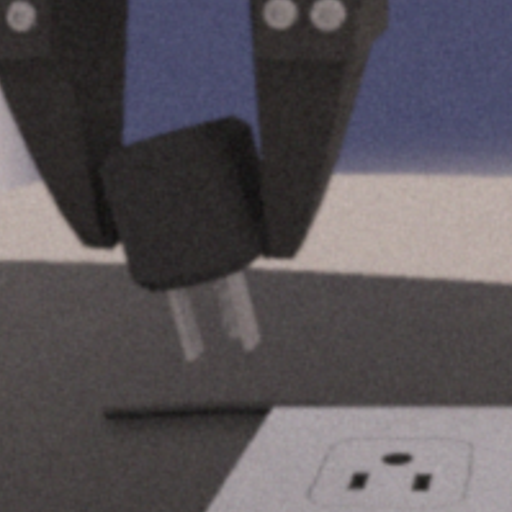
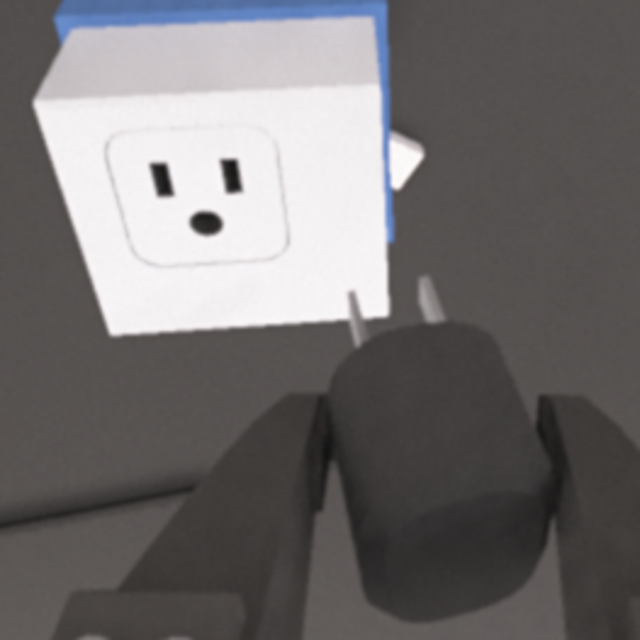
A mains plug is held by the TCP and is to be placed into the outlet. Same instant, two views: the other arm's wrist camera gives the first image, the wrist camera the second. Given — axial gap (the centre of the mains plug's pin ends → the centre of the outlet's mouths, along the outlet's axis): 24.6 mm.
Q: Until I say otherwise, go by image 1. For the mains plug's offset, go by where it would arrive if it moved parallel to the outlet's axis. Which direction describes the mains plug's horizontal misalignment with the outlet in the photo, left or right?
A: Left
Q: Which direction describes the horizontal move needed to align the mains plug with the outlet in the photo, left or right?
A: Right
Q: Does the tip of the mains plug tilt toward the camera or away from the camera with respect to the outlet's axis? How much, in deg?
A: toward, 3°
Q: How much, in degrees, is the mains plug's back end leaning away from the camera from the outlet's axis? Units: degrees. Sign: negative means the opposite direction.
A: +3
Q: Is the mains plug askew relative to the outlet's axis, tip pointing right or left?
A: right
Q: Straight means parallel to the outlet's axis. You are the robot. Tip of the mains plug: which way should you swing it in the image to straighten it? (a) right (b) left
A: b
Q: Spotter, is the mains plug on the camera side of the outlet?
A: No
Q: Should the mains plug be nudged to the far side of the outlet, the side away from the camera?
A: No
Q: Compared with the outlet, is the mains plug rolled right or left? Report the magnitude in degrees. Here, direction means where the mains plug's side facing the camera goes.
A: 0°
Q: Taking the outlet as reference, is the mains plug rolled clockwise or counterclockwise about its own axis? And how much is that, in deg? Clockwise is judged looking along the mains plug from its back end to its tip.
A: 0°
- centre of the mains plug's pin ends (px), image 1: (231, 344)
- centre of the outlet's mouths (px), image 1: (393, 470)
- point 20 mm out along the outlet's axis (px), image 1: (387, 377)
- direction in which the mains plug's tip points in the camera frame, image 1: [0.23, 0.90, 0.36]
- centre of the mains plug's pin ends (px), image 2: (388, 315)
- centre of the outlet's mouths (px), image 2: (201, 199)
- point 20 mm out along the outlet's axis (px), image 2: (187, 273)
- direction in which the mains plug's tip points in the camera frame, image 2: [-0.26, -0.59, 0.77]
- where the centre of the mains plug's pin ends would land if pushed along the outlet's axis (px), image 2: (381, 224)
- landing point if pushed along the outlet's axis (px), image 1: (244, 452)
